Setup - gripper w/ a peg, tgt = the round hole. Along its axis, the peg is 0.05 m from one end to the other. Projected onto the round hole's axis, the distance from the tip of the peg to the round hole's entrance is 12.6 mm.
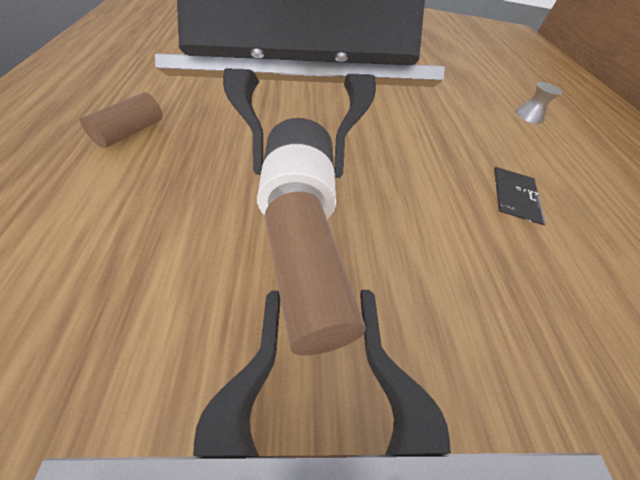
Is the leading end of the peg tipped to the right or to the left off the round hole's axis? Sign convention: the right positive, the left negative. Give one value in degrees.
-14
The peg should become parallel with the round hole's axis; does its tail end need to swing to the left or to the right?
left
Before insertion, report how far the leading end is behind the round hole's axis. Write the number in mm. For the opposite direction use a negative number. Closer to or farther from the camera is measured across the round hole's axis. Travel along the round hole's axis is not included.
-7.8
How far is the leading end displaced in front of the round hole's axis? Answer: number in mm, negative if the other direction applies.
+7.8
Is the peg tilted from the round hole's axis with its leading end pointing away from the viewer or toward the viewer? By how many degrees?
0°
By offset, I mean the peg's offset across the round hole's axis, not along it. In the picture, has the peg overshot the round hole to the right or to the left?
It has overshot to the left.
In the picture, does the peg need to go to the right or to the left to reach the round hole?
It needs to go to the right.
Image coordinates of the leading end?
(293, 213)
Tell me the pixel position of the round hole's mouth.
(296, 204)
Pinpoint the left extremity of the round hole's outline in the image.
(267, 202)
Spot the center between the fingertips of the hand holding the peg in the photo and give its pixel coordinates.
(320, 292)
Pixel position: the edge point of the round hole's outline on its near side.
(298, 182)
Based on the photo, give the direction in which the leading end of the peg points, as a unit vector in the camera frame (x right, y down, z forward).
[-0.25, -0.78, 0.57]
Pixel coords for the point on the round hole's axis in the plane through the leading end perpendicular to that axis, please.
(295, 226)
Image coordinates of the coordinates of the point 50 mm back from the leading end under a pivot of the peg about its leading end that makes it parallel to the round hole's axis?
(285, 344)
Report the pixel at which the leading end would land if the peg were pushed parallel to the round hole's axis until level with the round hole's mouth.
(295, 190)
